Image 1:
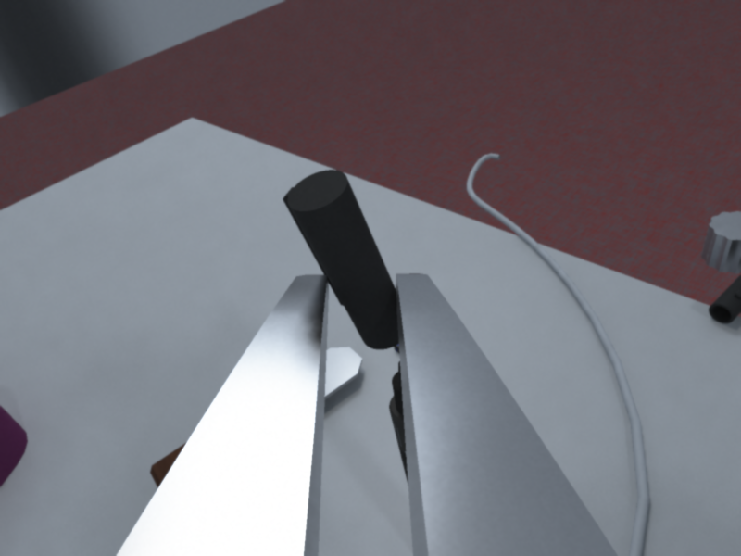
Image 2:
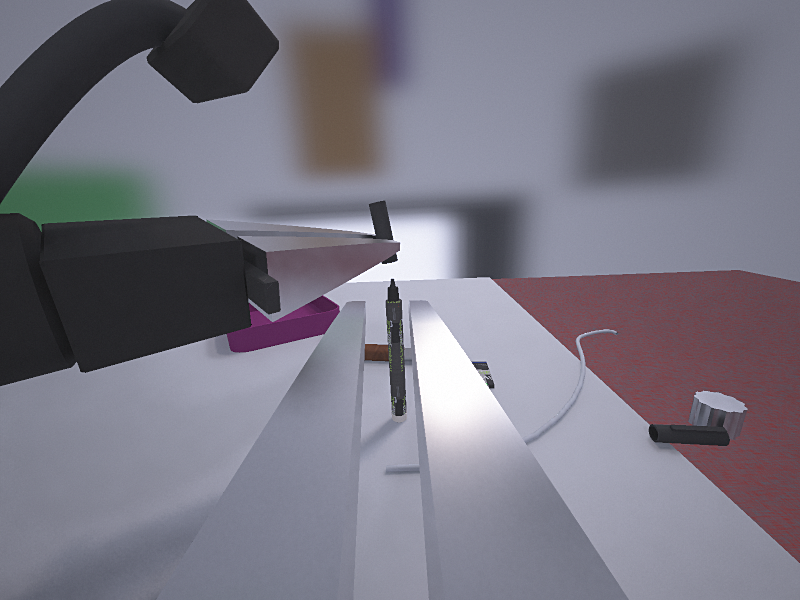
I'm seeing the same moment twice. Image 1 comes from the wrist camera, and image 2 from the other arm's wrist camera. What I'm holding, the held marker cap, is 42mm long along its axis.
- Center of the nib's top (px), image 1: (403, 363)
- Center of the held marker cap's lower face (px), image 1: (385, 330)
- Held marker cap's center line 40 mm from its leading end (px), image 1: (320, 196)
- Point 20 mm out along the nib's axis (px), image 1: (391, 303)
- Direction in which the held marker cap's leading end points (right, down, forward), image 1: [0.32, 0.67, 0.67]
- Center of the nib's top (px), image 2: (392, 278)
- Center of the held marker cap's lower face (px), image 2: (389, 262)
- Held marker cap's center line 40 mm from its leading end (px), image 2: (377, 205)
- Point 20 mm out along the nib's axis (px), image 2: (391, 250)
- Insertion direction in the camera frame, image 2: [0.05, 0.96, 0.28]
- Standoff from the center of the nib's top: 12 mm
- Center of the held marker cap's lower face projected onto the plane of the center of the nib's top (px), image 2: (390, 278)
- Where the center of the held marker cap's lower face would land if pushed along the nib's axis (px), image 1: (393, 362)
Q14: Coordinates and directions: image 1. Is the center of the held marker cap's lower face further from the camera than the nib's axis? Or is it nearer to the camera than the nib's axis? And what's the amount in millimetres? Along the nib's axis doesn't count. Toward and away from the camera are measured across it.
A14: Further, 1 mm
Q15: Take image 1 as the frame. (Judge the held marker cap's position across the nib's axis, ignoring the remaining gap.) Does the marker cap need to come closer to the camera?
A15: Yes.
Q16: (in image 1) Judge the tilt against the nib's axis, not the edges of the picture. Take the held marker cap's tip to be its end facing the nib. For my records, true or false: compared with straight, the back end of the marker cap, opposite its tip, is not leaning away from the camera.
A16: True
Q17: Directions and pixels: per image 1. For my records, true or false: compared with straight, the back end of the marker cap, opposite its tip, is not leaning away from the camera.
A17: True
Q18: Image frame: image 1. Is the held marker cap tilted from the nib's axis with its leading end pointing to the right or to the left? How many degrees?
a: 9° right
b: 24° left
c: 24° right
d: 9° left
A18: a
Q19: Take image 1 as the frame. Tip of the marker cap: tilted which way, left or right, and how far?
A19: 9° to the right
